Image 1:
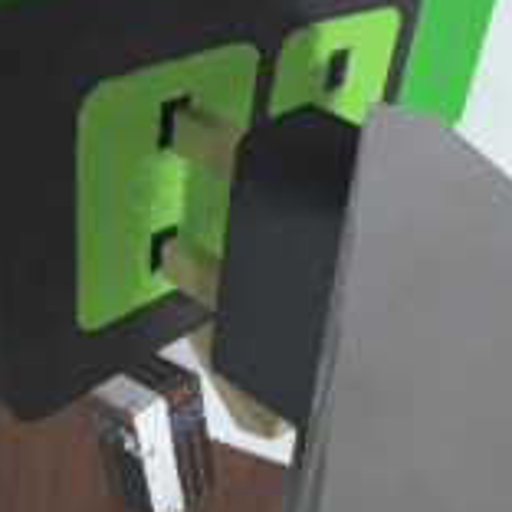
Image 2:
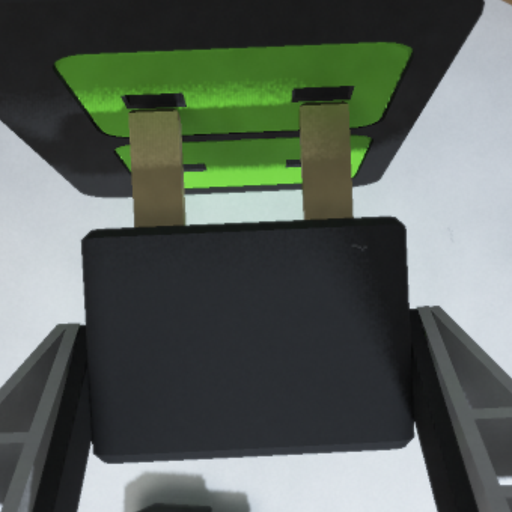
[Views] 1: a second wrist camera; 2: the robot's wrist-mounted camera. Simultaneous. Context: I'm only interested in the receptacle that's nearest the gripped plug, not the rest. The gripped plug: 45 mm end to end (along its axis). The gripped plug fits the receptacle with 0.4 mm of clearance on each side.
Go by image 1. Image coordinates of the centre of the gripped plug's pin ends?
[174, 193]
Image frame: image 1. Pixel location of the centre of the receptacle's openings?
[168, 189]
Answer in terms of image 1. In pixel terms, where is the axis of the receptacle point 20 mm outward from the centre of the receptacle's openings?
[265, 253]
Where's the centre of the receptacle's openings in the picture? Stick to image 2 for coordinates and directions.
[238, 97]
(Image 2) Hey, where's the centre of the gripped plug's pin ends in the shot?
[239, 108]
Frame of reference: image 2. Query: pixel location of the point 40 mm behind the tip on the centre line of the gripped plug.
[253, 412]
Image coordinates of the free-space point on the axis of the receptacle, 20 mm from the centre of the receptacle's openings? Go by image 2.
[245, 249]
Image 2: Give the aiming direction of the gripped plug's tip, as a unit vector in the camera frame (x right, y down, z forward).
[-0.05, -1.00, -0.04]
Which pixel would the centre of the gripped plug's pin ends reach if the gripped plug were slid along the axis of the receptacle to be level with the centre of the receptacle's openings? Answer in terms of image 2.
[238, 97]
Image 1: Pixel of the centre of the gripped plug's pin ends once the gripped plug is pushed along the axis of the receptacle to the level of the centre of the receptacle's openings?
[167, 189]
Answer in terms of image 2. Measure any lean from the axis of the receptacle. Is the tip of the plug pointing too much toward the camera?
Yes
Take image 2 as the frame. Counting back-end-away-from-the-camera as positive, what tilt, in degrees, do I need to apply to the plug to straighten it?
-3.3 degrees
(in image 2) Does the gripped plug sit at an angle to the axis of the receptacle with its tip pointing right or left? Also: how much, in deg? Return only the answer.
0.0 deg
